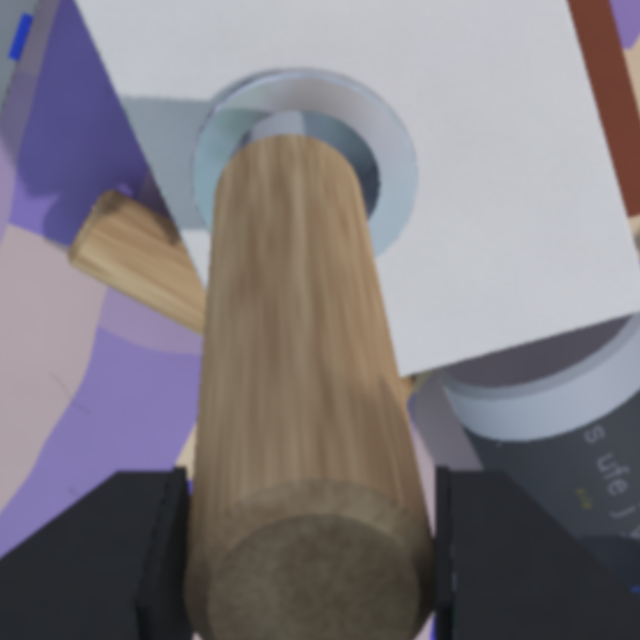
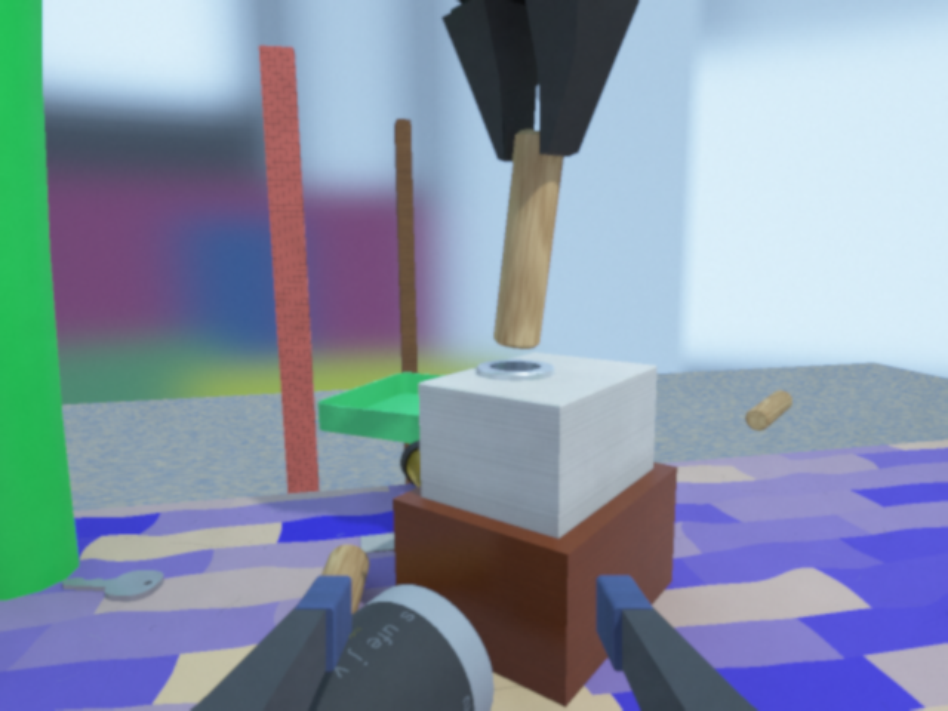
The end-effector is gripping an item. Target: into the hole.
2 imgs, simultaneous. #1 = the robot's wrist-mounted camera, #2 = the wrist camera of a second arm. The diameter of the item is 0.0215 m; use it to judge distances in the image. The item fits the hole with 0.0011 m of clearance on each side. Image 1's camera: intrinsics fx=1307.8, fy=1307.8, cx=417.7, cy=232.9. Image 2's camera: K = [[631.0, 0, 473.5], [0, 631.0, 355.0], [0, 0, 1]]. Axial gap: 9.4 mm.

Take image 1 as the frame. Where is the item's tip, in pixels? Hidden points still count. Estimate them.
(287, 199)

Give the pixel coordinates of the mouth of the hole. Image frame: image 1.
(303, 182)

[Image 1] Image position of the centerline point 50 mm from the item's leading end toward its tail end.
(298, 361)

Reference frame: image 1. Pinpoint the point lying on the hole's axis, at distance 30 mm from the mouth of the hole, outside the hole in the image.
(286, 274)

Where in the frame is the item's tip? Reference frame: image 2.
(515, 344)

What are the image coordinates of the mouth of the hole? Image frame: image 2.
(515, 366)

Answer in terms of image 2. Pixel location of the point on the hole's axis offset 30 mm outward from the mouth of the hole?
(515, 299)

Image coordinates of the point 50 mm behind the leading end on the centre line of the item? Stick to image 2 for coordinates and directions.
(529, 233)

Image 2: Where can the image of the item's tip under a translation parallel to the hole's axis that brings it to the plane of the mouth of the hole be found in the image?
(515, 365)

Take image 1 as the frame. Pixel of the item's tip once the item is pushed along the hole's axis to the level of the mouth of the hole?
(293, 173)

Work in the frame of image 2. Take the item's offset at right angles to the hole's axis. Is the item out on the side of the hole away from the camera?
Yes

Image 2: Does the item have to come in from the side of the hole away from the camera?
Yes

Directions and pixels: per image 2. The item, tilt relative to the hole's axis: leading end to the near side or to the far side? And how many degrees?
Far side, 3°

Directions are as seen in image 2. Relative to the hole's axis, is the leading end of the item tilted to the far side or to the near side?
Far side

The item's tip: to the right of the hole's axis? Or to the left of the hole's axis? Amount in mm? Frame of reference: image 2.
Right, 0.2 mm

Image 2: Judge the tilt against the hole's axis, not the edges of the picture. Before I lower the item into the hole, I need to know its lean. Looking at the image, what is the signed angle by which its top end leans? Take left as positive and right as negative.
-7°

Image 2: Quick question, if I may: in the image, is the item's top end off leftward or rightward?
It is off 7° rightward.

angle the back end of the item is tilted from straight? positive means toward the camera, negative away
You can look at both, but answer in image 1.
+5°

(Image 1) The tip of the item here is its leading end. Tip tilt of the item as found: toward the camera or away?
As found, the tip is tilted 5° away from the camera.
